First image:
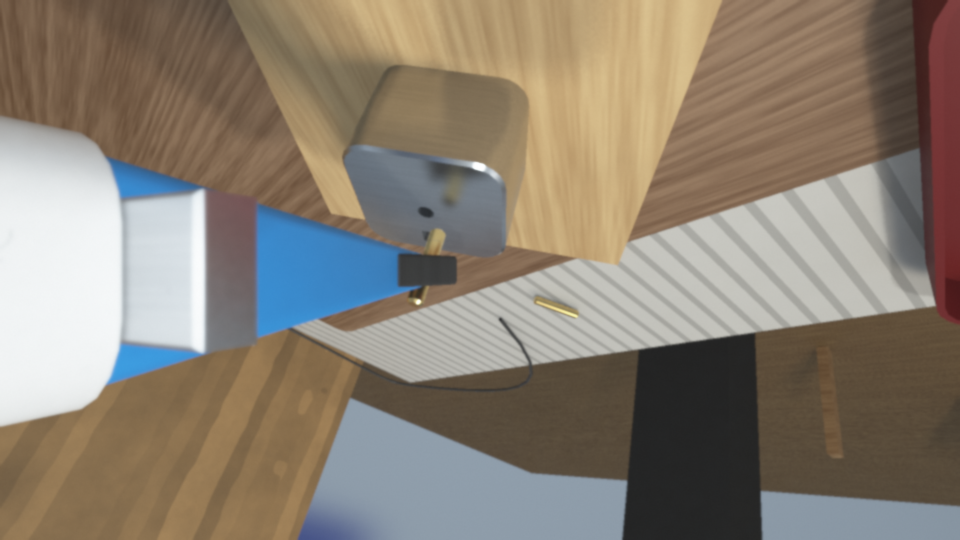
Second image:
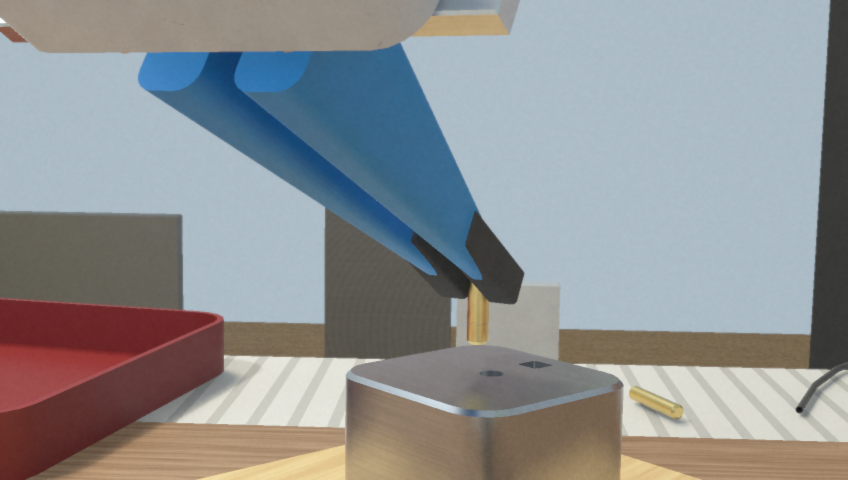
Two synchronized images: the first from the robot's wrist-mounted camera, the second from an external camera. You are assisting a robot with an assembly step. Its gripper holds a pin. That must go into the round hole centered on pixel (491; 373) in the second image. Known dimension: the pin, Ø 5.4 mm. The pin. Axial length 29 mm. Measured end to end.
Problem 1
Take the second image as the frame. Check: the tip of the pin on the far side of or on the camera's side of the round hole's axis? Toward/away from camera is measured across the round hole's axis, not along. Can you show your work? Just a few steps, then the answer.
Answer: The second image: tip at (477, 343), round hole at (491, 373)
The first image: tip at (438, 231), round hole at (425, 212)
Let g be the gap along the axis, d the offset away from the second image's camera, and s the offset to the right in the second image
s ≈ -3.7 mm
In the second image it looks 7.3 mm out along the axis: 0.97 g + 0.24 d = 7.3
In the first image it looks 6.4 mm across the axis (right is positive): 0.91 d - 0.42 s = 6.4
Solving: g = 6.2 mm, d = 5.3 mm
=> Far side

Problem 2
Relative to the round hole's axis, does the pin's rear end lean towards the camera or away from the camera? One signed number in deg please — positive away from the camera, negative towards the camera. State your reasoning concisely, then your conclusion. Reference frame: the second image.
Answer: If it were straight, the pin would be seen about 78° from end-on
It's seen about 78° from end-on
Its rear end leans 78 - 78 = 0°
=> 0

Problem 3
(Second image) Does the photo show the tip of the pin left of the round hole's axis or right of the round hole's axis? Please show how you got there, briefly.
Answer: Tip at (477, 343), round hole at (491, 373)
Gap along the axis ≈ 6.2 mm
Pushed straight in, it lands at (476, 368)
Its miss has a component of 14.9 px left
Scale that way ≈ 4.05 px/mm
Offset = 14.9 / 4.05 = 3.7 mm
=> Left

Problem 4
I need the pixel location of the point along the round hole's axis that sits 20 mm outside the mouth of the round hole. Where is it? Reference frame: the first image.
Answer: (408, 259)

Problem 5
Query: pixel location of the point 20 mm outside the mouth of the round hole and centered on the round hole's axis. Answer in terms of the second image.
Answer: (493, 293)

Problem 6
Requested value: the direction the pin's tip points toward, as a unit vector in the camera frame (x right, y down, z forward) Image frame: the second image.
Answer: [-0.01, 0.99, 0.12]

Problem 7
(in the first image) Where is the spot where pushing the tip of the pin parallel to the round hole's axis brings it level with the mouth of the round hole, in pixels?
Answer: (443, 217)
